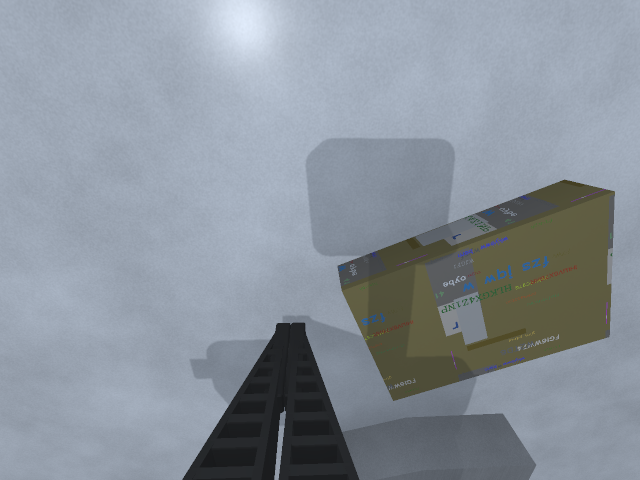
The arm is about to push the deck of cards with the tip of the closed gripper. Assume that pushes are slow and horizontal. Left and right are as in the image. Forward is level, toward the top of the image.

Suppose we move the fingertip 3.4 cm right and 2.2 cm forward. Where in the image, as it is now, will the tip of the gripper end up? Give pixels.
(376, 284)

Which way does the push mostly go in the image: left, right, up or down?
right

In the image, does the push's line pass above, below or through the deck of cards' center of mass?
Above it

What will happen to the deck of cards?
It slides, and turns clockwise by about 15° (seen from above).
